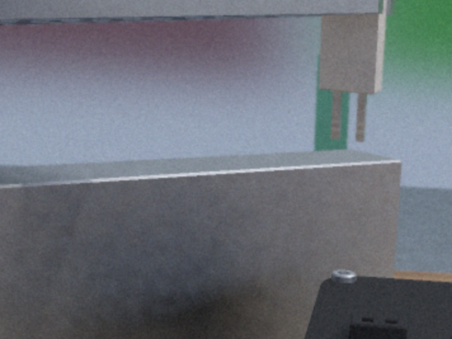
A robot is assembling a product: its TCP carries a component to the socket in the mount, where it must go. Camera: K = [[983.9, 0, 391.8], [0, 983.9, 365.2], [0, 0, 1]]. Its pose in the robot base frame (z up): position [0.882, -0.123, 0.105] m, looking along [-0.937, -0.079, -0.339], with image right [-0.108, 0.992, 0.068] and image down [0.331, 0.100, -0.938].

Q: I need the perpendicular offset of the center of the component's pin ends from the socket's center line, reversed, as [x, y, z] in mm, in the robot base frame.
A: [-1.2, 8.7, 0.0]
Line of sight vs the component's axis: 80 degrees
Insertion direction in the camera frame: [-0.07, 0.94, 0.34]
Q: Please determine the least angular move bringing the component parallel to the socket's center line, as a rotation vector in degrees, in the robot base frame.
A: [0, -3, 0]
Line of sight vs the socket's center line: 73 degrees
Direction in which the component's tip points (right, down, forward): [-0.07, 0.92, 0.39]
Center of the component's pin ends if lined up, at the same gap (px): (391, 142)
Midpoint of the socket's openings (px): (379, 320)
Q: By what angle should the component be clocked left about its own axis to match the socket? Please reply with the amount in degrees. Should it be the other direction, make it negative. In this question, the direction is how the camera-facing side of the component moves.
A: -11
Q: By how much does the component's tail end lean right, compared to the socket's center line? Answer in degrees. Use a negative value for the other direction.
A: 0
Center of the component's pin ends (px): (347, 139)
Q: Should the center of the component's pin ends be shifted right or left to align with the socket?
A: Right
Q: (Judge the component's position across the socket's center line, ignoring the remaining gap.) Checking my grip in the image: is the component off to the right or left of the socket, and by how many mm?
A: Left, 8.8 mm
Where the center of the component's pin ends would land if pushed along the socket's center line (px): (338, 318)
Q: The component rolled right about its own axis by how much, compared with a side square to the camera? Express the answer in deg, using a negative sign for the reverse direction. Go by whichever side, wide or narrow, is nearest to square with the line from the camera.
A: -14
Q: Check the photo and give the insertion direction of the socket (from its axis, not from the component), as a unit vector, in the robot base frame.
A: [0.00, 0.00, -1.00]
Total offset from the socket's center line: 8.8 mm
